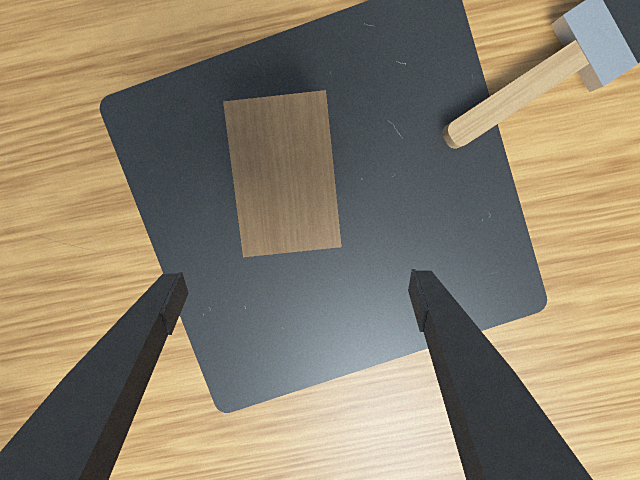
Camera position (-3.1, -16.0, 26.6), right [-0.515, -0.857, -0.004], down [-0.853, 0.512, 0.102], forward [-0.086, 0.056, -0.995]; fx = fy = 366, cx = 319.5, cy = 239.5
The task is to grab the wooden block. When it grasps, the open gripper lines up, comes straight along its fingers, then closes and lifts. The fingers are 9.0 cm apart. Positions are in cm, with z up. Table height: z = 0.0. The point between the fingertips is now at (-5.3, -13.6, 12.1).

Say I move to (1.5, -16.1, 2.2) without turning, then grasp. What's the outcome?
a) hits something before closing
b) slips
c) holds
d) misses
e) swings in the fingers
c

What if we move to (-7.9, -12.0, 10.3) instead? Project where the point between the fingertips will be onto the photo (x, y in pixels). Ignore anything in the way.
(300, 337)

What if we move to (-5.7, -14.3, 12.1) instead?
(317, 280)

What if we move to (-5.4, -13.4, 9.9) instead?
(299, 275)

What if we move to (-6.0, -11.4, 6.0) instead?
(279, 287)

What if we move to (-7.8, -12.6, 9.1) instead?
(311, 320)

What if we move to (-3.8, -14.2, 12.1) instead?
(292, 241)

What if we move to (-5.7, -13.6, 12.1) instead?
(302, 289)
